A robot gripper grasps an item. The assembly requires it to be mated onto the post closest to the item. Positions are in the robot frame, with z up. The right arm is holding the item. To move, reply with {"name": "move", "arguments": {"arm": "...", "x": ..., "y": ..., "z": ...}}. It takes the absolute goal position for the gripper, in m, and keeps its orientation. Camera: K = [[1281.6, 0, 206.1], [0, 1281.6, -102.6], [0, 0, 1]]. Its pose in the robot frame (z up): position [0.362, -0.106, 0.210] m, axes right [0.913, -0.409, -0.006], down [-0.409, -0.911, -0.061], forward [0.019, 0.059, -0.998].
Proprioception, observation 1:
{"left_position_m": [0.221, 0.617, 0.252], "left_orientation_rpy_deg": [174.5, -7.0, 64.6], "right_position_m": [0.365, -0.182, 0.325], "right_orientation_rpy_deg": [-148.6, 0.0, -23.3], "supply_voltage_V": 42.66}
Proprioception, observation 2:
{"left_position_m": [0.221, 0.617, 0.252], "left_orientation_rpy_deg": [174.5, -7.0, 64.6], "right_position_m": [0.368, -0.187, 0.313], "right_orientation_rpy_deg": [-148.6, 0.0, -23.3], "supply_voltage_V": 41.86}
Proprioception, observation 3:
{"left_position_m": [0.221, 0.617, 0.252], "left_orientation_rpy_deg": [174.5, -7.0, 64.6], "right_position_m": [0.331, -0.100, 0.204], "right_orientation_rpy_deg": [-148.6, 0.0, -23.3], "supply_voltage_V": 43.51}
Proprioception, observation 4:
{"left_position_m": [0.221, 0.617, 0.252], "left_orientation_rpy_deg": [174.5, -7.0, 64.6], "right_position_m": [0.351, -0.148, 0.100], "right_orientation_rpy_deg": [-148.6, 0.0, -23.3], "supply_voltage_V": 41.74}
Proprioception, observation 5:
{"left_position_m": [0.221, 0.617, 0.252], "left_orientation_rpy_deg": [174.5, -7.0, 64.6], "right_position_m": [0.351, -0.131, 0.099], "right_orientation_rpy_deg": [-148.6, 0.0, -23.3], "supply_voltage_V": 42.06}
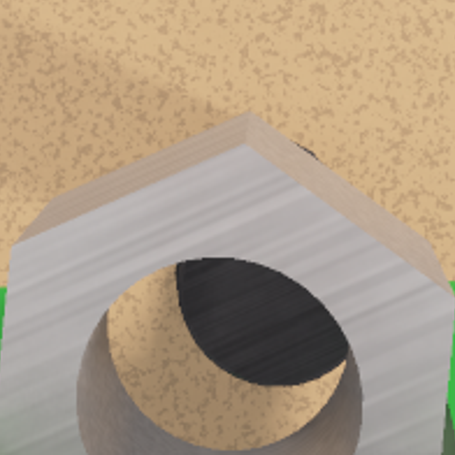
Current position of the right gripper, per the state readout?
[0.351, -0.131, 0.099]
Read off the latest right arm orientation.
[-148.6, 0.0, -23.3]
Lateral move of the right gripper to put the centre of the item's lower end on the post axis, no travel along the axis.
{"name": "move", "arguments": {"arm": "right", "x": 0.355, "y": -0.133, "z": 0.099}}
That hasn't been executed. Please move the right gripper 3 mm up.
{"name": "move", "arguments": {"arm": "right", "x": 0.351, "y": -0.131, "z": 0.102}}
